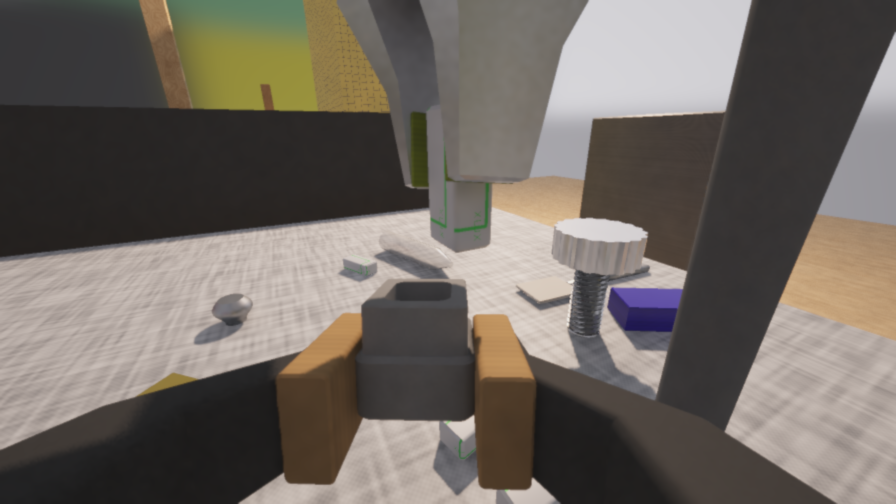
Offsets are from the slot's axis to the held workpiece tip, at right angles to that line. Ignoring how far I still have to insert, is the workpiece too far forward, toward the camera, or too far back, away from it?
It's too far back.

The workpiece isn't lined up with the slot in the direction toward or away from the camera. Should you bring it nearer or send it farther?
Nearer

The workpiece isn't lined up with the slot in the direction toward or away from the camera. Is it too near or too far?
Too far

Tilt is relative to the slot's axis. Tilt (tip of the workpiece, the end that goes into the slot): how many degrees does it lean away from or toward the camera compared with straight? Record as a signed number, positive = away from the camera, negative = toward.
13°

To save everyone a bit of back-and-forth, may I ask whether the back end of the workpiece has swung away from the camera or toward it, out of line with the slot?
Toward

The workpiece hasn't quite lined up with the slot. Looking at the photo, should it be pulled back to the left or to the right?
It should be pulled back to the left.

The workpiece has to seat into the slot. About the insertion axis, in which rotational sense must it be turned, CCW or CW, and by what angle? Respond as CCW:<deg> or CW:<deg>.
CW:29

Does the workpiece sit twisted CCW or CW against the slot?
It sits twisted 29° CCW.

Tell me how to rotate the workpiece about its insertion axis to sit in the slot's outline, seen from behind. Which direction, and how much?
Clockwise, 29 degrees
